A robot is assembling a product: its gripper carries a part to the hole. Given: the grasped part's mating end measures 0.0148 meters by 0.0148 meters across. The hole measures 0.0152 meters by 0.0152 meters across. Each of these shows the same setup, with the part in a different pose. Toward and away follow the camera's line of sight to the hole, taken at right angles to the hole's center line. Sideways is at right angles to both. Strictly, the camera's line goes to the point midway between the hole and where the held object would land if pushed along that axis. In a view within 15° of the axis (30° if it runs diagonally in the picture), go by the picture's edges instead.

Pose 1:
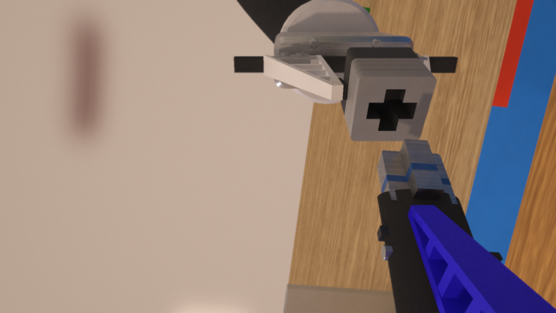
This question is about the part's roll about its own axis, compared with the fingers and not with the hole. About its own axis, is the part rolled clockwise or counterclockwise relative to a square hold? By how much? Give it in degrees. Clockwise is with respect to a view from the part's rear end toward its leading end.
clockwise, 2°

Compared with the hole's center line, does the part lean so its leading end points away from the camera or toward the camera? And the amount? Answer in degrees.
toward, 4°

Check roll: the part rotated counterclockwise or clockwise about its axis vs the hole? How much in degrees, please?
clockwise, 1°

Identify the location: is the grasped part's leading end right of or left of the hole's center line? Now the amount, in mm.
left, 1.8 mm
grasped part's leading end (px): (407, 159)

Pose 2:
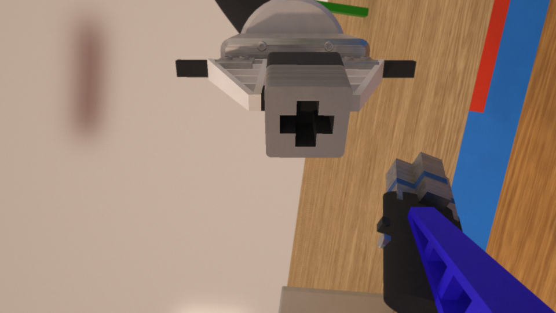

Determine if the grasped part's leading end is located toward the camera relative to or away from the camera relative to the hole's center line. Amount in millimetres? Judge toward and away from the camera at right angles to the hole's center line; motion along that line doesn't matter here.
away, 18.4 mm

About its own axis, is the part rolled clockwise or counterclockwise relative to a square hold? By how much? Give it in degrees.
clockwise, 15°

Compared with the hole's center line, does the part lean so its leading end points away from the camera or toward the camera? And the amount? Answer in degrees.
away, 6°

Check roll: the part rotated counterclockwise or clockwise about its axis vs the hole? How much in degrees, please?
clockwise, 16°

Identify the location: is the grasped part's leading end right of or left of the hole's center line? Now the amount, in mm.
right, 24.5 mm
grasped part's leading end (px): (416, 174)

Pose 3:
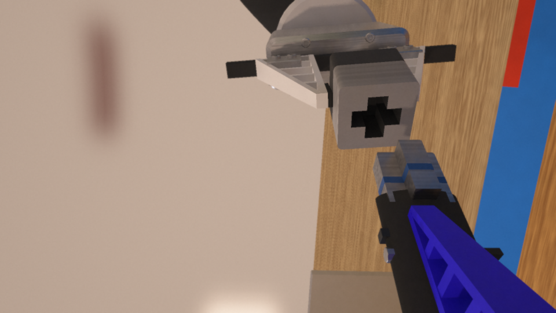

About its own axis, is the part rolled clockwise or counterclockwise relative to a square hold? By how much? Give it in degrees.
0°

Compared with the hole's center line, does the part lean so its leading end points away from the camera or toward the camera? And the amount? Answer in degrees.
toward, 4°

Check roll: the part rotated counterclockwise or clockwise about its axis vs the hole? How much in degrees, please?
clockwise, 5°

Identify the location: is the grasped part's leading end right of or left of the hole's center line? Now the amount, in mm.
right, 2.4 mm
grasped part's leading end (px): (402, 159)

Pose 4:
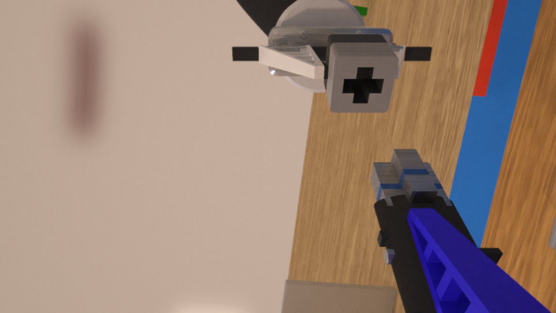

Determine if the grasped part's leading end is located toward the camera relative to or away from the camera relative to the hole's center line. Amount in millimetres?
0.0 mm

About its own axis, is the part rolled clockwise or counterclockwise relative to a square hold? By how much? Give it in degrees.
0°

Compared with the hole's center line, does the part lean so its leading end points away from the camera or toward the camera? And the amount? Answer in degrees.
0°

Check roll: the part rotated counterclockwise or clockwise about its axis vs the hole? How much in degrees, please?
0°

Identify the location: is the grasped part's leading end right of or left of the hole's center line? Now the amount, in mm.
0.0 mm
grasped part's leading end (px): (398, 169)

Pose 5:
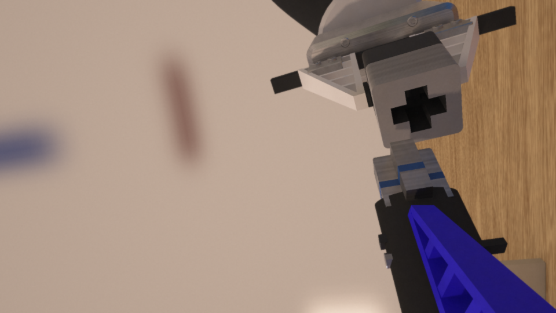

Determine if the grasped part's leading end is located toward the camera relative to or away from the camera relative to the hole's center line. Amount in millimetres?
away, 0.7 mm

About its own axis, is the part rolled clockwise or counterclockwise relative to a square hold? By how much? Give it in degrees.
counterclockwise, 15°

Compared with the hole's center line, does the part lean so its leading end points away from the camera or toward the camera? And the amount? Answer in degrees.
toward, 5°

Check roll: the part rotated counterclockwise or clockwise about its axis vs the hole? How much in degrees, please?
clockwise, 6°

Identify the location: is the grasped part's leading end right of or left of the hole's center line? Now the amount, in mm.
left, 8.9 mm
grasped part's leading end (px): (401, 160)

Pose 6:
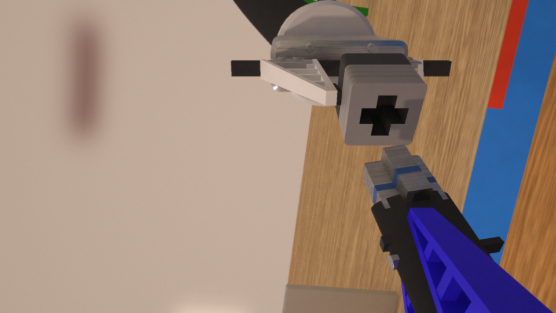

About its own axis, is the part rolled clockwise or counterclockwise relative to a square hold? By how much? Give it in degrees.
counterclockwise, 6°

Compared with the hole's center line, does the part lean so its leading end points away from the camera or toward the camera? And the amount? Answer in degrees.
toward, 5°

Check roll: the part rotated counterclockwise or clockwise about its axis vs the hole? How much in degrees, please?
counterclockwise, 6°

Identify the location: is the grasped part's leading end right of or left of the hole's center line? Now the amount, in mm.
left, 4.0 mm
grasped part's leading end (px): (389, 166)

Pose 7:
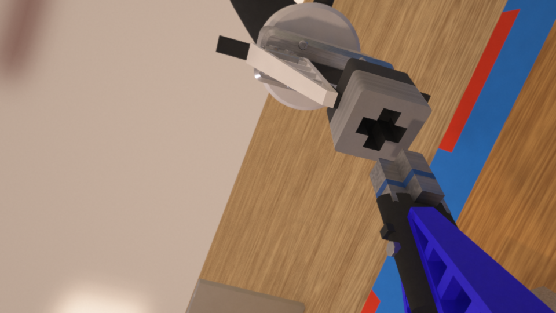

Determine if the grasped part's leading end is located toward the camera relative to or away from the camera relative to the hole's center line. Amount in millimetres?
toward, 0.1 mm

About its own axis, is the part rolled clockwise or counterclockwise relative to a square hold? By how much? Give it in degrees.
clockwise, 16°

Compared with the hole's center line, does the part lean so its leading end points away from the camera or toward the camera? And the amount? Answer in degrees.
0°

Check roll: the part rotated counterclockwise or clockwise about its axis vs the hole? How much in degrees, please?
0°

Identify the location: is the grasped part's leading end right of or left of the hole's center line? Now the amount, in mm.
left, 0.1 mm
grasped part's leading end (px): (398, 171)

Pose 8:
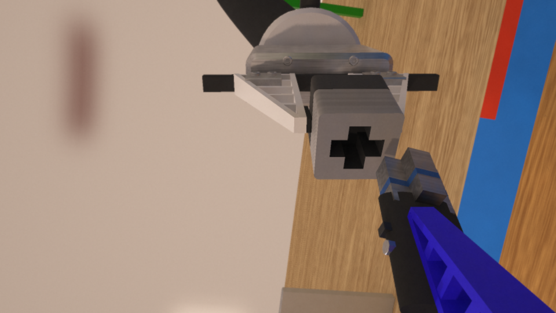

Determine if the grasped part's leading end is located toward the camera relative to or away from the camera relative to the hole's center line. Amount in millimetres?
away, 5.5 mm

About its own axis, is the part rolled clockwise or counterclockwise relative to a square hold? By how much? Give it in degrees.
clockwise, 13°

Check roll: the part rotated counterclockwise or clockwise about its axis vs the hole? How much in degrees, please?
clockwise, 13°

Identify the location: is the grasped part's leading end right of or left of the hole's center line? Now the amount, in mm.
right, 10.3 mm
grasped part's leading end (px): (405, 169)
